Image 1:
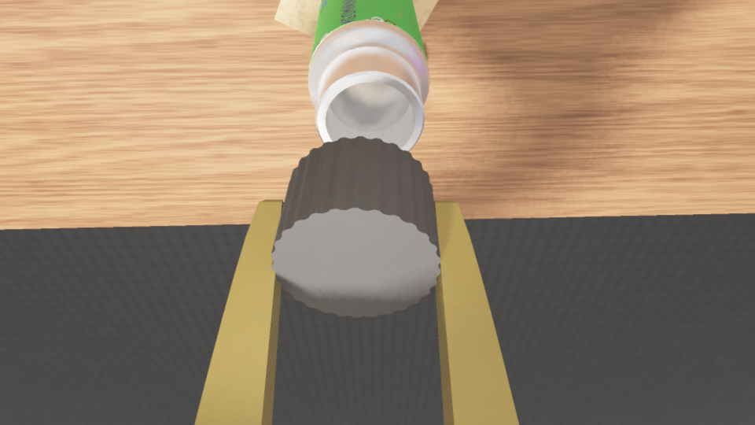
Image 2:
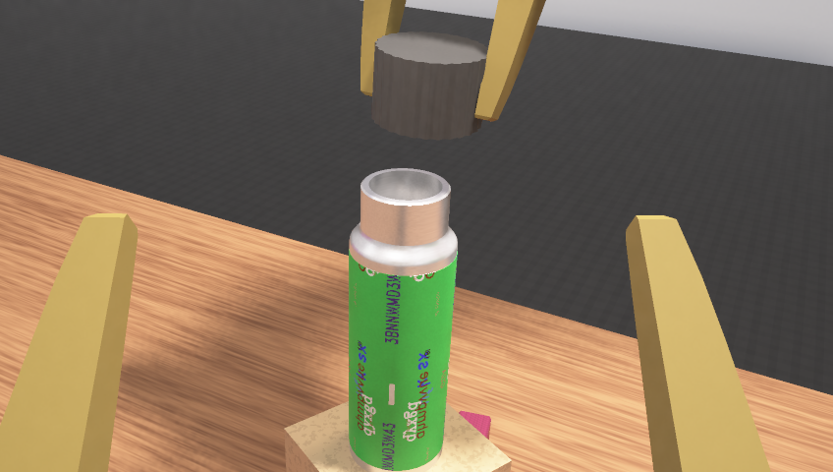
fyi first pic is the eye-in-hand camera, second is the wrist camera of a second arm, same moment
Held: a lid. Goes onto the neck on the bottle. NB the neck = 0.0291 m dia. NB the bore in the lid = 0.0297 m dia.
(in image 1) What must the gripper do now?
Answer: Tilt the lid's back end 2° right, pivoting on its leading end. Move the lid 2.7 mm right and 7.5 mm closer to the camera. Then slide it straight on.

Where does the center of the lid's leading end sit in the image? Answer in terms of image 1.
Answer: (360, 196)

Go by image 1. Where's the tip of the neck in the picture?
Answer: (370, 123)

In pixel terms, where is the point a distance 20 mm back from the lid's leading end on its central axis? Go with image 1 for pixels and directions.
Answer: (356, 259)

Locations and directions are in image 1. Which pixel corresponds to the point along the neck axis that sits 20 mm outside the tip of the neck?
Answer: (371, 170)

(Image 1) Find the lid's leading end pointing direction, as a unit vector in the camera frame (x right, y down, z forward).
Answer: [0.02, -0.69, 0.73]

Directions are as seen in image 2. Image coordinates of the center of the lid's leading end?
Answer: (426, 118)

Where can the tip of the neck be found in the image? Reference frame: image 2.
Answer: (405, 184)

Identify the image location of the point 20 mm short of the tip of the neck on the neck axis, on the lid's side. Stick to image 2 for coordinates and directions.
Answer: (408, 125)

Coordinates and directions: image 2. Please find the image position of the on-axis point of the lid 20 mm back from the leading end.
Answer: (432, 56)

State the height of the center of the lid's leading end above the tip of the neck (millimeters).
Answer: 20.6 mm

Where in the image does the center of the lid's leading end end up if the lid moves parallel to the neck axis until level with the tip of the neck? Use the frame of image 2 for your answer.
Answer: (423, 178)

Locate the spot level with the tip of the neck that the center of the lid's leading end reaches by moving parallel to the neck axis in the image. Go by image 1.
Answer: (360, 146)

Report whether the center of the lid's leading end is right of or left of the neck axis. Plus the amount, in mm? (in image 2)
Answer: right, 5.7 mm

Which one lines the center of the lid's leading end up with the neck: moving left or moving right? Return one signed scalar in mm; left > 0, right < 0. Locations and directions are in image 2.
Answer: 5.7
